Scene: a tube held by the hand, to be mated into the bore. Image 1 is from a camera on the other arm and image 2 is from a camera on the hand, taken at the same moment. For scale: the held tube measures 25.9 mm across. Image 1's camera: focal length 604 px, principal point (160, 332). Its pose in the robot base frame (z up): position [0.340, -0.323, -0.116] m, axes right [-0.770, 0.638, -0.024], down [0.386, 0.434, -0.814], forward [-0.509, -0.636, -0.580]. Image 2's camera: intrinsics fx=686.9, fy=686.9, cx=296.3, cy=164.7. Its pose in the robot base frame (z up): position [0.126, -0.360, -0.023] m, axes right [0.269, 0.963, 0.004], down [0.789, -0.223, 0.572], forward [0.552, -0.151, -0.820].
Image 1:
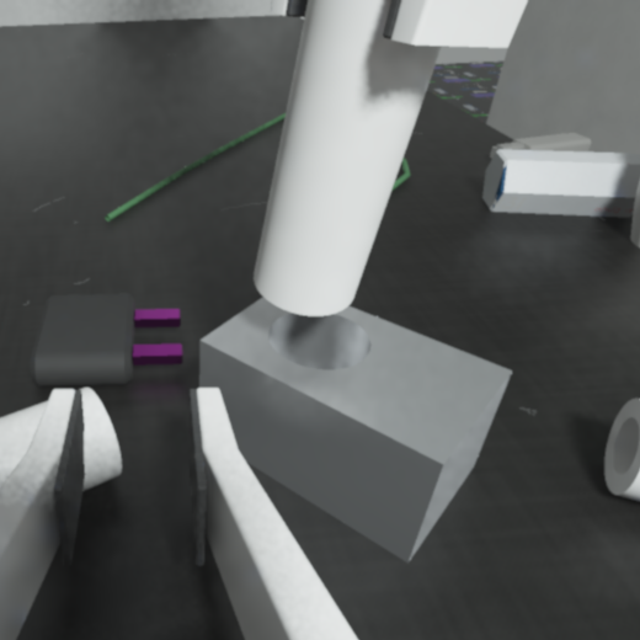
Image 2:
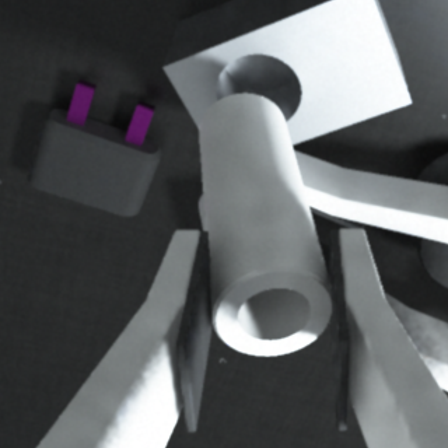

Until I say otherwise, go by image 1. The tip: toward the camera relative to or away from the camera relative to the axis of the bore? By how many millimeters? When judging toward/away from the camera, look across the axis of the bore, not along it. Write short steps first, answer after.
Image 1: tip at (303, 282), bore at (318, 338)
Image 2: tip at (242, 131), bore at (259, 93)
Let g be the gap along the axis, d the offset away from image 1's camera, and s the offset to the right in image 1
s ≈ -5.9 mm
In image 1 it looks 13.6 mm out along the axis: 0.82 g + 0.58 d + 0.01 s = 13.6
In image 2 it looks -3.9 mm across the axis (right is positive): -0.83 d + 0.56 s = -3.9
Solving: g = 16.1 mm, d = 0.7 mm
So: away, 0.7 mm
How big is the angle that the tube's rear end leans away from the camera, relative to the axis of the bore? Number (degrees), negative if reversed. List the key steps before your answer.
If it were straight, the tube would be seen about 60° from end-on
It's seen about 54° from end-on
Its rear end leans 60 - 54 = 6° toward the camera, so its tip points away from the camera
So: -6
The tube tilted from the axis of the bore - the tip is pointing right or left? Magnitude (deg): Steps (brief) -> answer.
Tip at (303, 282)
50 mm back along its center line: (356, 88)
If it were straight, that would be at (330, 78)
The difference has a component of 27.2 px right
At about 5.0 px/mm, that's 27.2 / 5.0 = 5.4 mm
Its rear end leans asin(5.4 / 50) = 6° that way, so its tip points left
So: left, 6°
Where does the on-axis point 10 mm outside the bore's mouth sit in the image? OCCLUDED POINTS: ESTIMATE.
(323, 307)
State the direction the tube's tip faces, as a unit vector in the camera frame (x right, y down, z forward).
[-0.05, 0.73, 0.68]
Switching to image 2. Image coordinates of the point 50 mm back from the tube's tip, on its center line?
(261, 239)
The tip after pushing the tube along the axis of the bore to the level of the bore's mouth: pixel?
(245, 104)
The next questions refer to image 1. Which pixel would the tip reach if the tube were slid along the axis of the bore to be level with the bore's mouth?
(296, 333)
